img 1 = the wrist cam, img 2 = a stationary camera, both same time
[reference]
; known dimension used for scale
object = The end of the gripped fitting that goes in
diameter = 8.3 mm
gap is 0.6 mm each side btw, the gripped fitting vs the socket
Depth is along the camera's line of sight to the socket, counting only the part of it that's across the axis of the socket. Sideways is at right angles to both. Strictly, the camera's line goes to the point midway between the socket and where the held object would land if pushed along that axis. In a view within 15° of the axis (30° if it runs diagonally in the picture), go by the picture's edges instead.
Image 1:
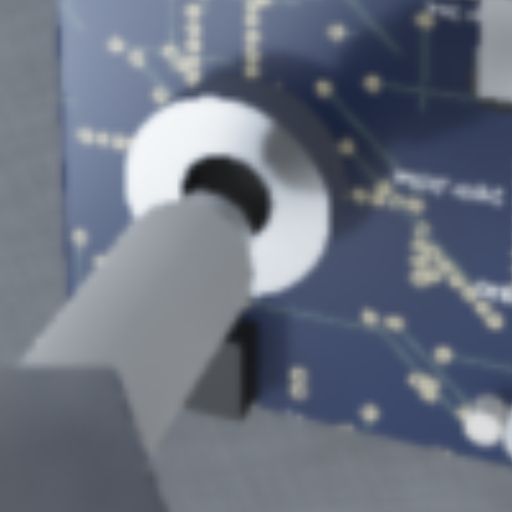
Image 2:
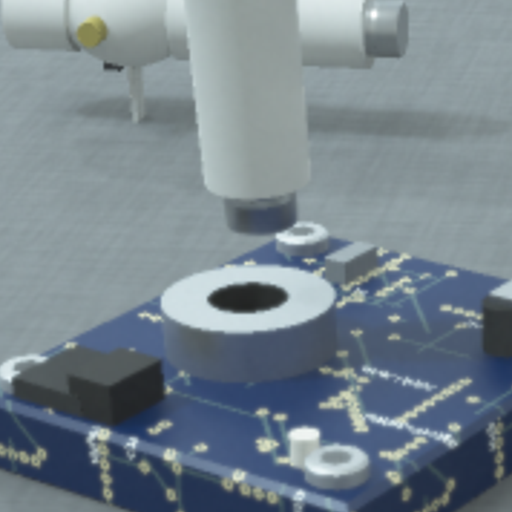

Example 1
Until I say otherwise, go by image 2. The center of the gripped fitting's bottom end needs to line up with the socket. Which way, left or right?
Left
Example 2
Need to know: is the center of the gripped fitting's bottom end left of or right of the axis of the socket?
Right
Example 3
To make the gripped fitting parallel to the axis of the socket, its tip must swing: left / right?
Left
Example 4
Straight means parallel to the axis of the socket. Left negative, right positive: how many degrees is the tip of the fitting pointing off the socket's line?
2°
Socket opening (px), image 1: (225, 198)
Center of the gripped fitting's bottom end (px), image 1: (210, 231)
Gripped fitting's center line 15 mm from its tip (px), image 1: (149, 317)
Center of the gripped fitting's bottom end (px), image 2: (262, 222)
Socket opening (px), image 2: (248, 297)
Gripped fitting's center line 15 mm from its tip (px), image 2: (249, 93)
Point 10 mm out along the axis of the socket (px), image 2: (242, 214)
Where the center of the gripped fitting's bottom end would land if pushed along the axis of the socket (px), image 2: (267, 297)
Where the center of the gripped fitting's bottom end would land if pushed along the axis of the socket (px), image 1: (243, 189)
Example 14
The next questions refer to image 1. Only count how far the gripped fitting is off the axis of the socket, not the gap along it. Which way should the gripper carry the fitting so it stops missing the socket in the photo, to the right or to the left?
It should carry it to the left.
